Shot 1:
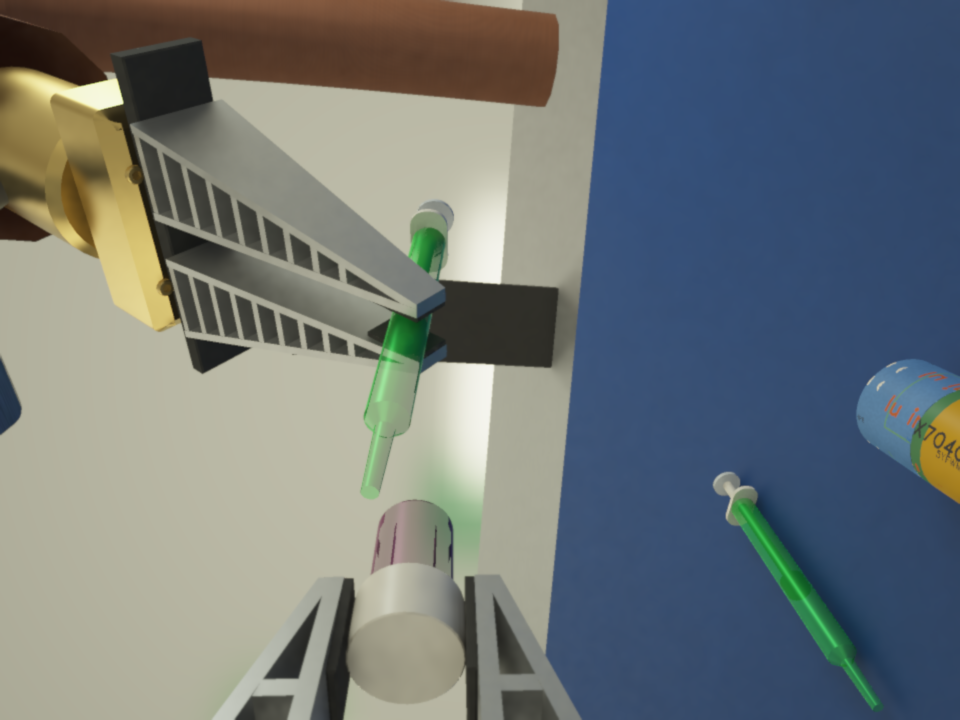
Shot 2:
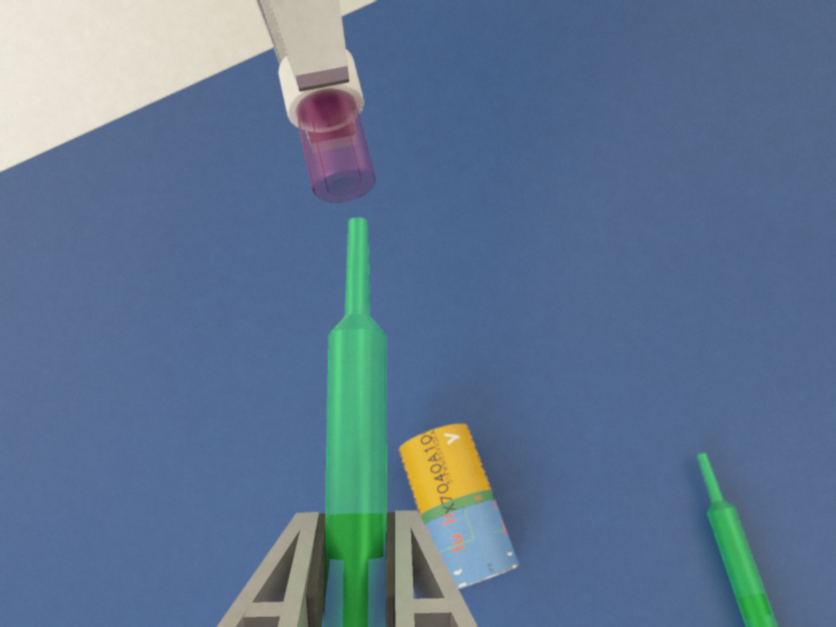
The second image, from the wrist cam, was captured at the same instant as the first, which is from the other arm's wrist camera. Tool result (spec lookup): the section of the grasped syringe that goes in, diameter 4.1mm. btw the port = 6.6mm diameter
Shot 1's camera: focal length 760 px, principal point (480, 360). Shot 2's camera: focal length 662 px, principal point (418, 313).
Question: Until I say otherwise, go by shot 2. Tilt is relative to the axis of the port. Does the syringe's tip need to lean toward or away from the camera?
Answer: It needs to lean away from the camera.

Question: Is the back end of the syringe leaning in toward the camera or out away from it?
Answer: away

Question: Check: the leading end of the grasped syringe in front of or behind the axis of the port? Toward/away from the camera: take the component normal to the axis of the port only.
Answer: in front

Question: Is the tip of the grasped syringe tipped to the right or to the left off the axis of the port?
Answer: right

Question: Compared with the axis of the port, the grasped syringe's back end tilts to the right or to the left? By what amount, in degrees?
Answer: left, 13 degrees
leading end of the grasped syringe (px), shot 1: (369, 492)
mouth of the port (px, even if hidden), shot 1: (415, 530)
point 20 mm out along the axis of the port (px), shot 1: (420, 464)
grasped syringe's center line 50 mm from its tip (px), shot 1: (407, 331)
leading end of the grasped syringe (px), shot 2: (358, 221)
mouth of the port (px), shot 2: (344, 186)
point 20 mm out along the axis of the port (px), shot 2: (368, 285)
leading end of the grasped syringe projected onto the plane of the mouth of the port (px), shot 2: (343, 161)
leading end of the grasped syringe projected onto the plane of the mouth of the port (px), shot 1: (362, 533)

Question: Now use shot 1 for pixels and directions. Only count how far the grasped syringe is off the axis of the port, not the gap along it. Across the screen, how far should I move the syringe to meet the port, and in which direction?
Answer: 8.2 mm to the right

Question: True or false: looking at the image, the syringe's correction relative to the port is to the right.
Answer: True
